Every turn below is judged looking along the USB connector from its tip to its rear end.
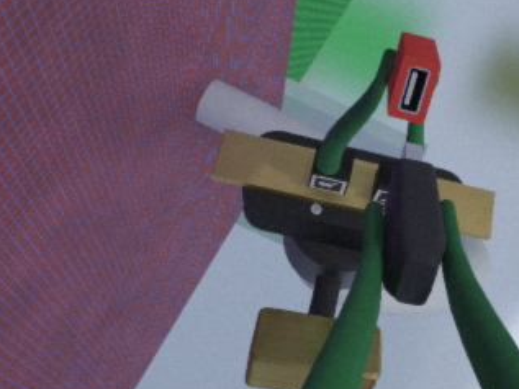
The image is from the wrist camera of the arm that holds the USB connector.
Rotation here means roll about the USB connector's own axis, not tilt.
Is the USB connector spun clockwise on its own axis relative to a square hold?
no
